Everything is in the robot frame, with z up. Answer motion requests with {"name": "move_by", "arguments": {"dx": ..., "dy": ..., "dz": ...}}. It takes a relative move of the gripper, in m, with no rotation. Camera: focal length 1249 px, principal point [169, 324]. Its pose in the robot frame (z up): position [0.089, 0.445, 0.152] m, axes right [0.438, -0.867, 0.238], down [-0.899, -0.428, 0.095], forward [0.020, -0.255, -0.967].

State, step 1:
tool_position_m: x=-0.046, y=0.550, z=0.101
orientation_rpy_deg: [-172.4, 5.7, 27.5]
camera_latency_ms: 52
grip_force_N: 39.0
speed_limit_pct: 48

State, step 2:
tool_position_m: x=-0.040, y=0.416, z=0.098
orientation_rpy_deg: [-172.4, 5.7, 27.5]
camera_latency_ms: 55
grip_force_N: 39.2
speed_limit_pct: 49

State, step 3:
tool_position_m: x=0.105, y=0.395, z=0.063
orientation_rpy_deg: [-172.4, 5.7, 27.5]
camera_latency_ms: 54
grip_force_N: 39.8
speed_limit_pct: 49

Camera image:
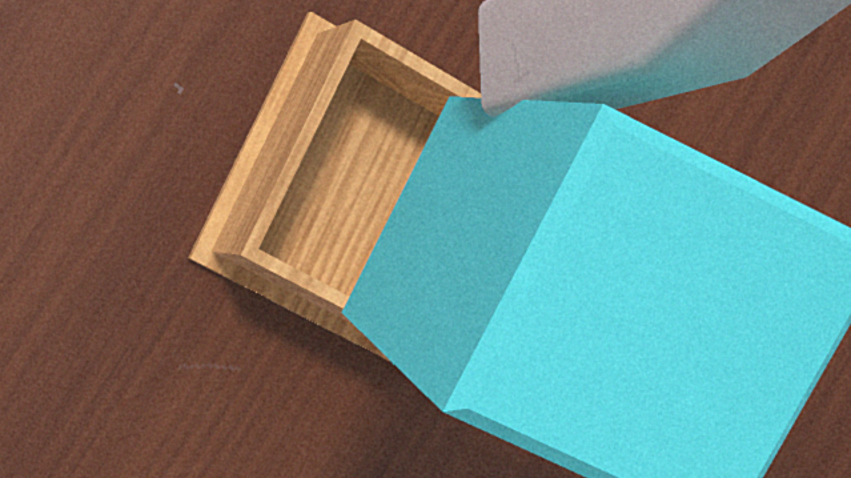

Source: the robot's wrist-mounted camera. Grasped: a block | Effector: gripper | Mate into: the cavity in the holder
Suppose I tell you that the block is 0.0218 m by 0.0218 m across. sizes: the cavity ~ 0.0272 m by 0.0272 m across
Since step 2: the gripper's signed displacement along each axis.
x=0.145, y=-0.021, z=-0.035

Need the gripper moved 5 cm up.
{"name": "move_by", "arguments": {"dx": 0.000, "dy": 0.000, "dz": 0.050}}
